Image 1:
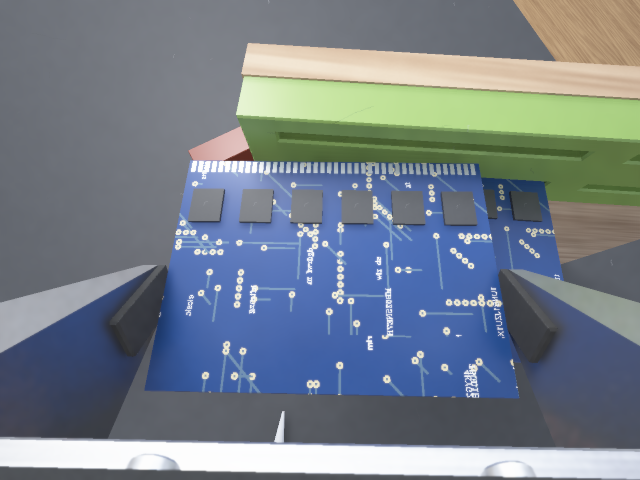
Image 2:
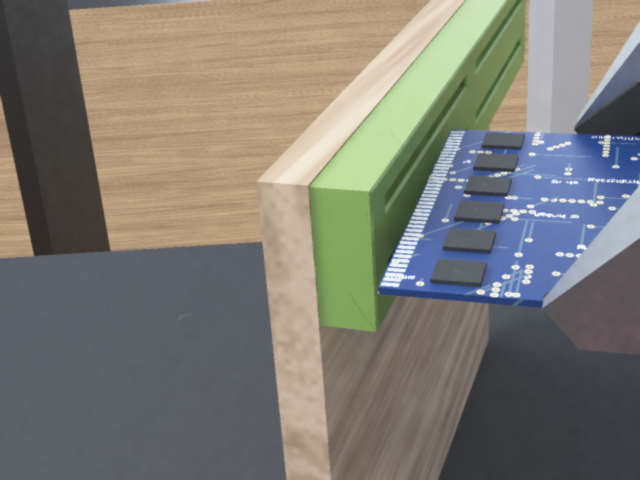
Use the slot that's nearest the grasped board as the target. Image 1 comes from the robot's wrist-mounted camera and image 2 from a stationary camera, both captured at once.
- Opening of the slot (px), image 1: [431, 146]
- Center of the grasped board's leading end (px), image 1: [333, 163]
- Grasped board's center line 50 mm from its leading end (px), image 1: [331, 339]
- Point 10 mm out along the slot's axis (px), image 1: [433, 177]
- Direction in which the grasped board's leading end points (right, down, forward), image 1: [0.02, -0.95, 0.32]
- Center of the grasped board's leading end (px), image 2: [419, 199]
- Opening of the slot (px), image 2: [432, 134]
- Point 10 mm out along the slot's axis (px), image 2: [470, 136]
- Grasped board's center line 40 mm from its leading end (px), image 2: [596, 209]
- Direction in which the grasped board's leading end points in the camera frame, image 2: [-0.96, -0.07, 0.28]
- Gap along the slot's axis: 3.5 mm
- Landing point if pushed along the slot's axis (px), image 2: [405, 198]
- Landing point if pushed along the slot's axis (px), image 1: [334, 153]
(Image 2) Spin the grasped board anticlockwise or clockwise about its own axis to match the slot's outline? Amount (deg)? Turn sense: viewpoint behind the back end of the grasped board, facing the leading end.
Clockwise, 1 degree
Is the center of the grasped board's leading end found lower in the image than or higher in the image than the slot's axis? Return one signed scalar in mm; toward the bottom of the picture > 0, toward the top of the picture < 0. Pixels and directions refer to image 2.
+16.1
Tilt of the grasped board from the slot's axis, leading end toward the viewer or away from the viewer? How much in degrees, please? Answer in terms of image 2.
Toward, 3 degrees
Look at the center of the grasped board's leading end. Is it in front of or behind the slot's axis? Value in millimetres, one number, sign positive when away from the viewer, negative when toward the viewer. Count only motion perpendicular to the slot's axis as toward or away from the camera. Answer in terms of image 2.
-23.0
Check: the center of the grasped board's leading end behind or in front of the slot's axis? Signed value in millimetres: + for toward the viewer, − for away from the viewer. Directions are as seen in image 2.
+23.0
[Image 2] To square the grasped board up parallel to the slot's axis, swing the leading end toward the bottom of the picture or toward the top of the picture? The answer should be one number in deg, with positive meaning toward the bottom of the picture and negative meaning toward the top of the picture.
-1
